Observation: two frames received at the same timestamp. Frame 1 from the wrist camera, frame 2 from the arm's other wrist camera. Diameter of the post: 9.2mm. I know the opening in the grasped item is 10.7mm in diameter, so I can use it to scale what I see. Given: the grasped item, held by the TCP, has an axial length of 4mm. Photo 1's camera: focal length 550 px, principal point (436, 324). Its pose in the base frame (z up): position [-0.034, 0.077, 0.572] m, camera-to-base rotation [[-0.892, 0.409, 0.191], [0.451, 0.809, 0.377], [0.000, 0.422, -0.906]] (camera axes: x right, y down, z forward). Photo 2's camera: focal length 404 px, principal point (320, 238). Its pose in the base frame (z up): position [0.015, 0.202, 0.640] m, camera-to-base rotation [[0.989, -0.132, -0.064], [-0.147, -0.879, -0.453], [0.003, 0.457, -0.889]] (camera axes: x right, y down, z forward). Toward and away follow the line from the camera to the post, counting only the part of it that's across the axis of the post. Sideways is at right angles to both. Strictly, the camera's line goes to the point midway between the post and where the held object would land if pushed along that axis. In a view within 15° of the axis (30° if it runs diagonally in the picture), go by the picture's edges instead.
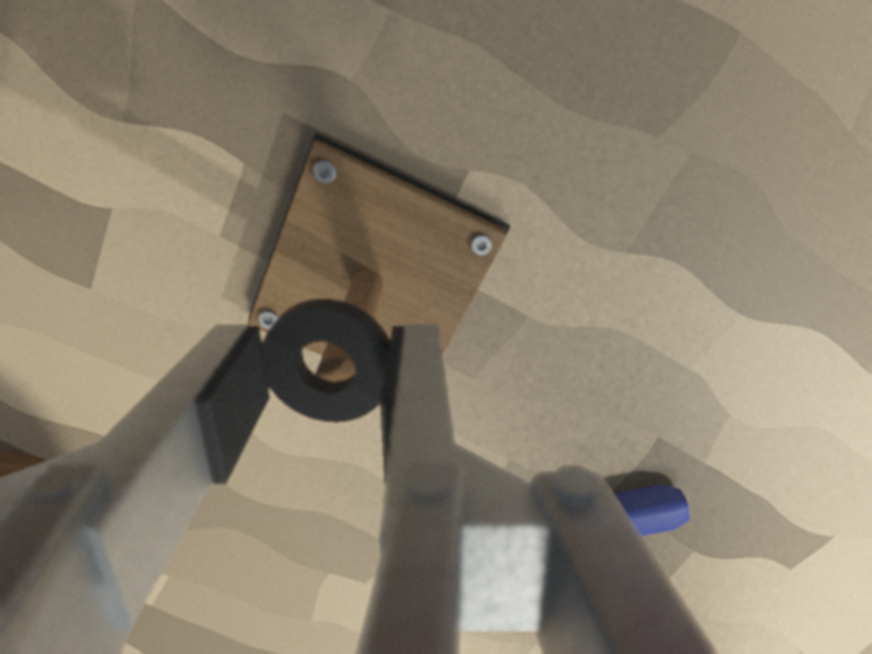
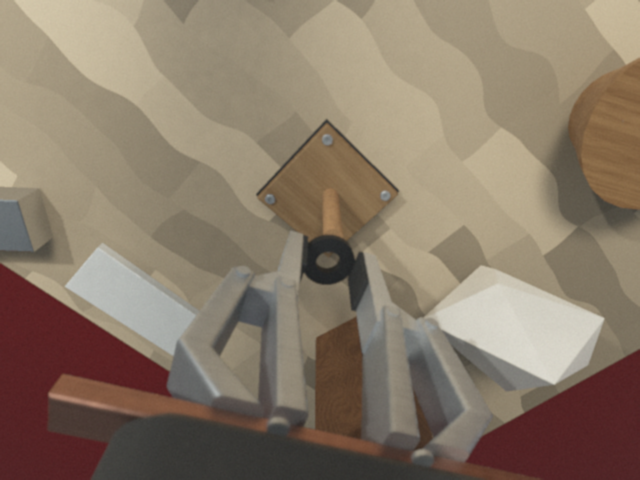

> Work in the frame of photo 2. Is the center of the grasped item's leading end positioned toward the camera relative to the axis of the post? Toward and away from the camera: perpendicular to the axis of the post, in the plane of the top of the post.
no
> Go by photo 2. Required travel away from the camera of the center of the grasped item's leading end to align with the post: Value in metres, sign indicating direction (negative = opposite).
-0.007
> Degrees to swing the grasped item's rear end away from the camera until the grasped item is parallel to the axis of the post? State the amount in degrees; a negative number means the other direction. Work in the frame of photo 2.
0
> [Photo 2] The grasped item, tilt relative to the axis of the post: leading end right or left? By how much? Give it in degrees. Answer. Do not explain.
left, 5 deg
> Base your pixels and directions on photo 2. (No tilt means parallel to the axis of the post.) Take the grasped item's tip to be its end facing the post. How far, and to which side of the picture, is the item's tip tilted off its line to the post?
5° to the left
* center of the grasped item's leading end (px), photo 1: (331, 356)
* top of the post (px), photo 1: (338, 378)
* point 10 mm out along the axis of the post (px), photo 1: (329, 405)
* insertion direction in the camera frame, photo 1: [0.00, -0.42, 0.91]
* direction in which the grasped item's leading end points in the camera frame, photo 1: [0.08, -0.45, 0.89]
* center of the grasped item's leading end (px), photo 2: (327, 257)
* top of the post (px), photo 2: (333, 238)
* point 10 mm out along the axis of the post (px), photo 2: (333, 248)
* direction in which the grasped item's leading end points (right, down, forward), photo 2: [-0.09, -0.45, 0.89]
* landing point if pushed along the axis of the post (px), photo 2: (327, 252)
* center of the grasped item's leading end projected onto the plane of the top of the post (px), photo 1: (336, 343)
